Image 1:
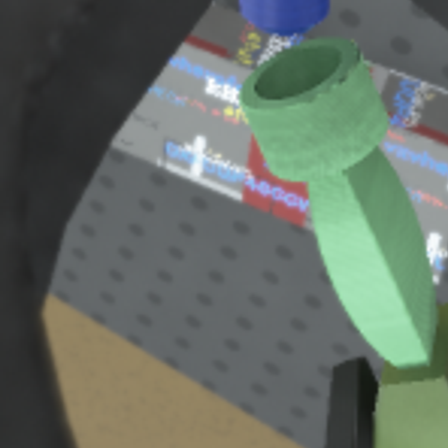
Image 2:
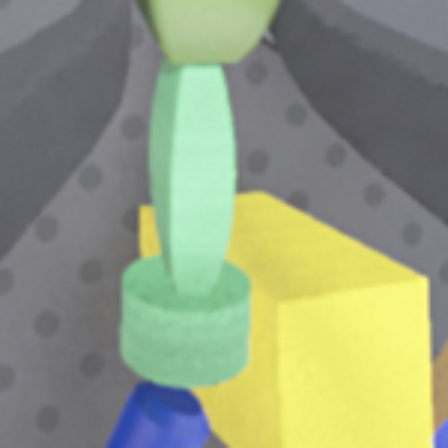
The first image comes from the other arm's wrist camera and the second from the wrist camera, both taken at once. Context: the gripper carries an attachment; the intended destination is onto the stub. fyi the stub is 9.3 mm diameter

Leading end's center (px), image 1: (297, 72)
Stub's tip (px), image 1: (284, 22)
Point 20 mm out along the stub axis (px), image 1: (286, 193)
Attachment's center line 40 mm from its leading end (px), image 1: (438, 388)
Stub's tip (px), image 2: (177, 396)
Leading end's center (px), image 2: (184, 354)
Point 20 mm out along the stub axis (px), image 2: (252, 237)
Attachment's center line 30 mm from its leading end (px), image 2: (192, 84)
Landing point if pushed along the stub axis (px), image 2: (165, 395)
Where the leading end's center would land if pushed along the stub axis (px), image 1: (297, 26)
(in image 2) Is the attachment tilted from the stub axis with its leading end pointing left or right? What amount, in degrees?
Right, 21°
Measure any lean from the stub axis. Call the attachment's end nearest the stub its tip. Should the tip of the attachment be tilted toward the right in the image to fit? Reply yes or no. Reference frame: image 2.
no
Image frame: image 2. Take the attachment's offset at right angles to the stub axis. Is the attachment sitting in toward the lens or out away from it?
in
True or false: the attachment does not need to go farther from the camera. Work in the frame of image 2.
False
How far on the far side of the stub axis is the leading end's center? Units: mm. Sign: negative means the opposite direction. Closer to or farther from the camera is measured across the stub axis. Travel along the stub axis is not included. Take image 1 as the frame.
-0.8
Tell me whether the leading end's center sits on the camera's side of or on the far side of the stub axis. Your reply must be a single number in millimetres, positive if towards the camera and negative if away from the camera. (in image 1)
+0.8
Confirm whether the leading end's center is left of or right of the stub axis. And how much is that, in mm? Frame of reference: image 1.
Right, 1.3 mm
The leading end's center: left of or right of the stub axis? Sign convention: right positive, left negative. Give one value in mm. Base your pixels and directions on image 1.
+1.3
